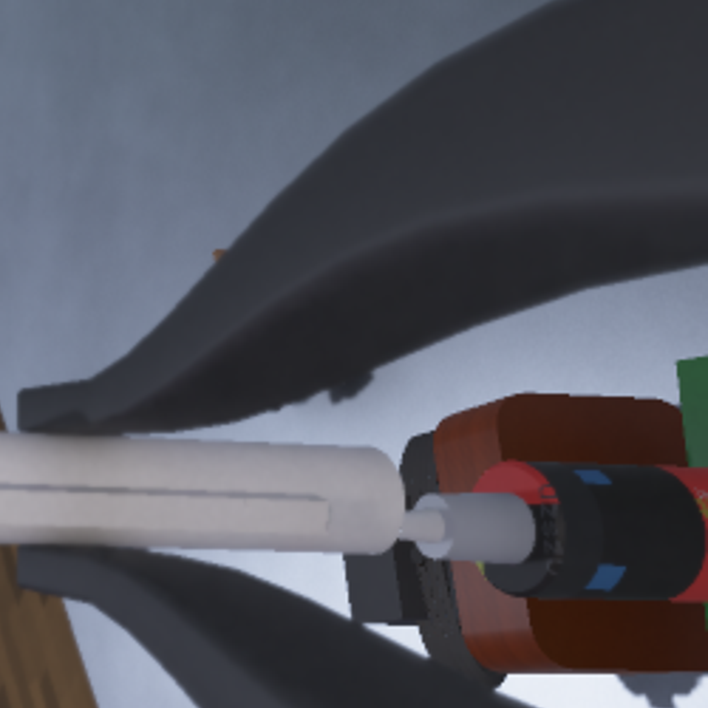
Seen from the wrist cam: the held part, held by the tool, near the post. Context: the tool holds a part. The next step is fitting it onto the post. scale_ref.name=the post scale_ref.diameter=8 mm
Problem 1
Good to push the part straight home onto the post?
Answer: Not yet. Move the part 2.5 mm down in the image and 14.9 mm farther from the camera. Then guide it straight on.
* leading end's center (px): [373, 500]
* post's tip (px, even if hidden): [380, 524]
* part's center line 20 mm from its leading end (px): [184, 493]
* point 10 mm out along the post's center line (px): [297, 522]
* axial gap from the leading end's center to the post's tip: 10.8 mm
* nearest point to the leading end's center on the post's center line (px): [290, 522]
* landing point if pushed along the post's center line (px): [471, 503]
